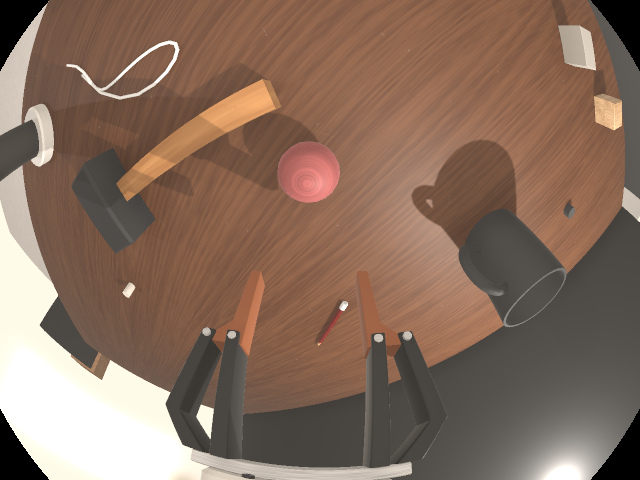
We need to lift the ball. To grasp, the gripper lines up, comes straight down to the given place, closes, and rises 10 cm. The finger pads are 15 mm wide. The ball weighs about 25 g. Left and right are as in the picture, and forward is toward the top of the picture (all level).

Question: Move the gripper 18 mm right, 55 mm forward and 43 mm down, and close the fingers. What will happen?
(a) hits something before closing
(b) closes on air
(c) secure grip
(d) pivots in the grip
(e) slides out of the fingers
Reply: a

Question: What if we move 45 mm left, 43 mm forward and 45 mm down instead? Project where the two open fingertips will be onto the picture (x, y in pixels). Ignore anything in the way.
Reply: (212, 193) and (290, 189)

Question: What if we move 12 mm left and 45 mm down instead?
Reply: (260, 238) and (335, 238)

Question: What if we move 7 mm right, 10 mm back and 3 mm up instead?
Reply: (274, 292) and (364, 292)

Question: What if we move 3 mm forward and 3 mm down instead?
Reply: (263, 272) and (356, 272)
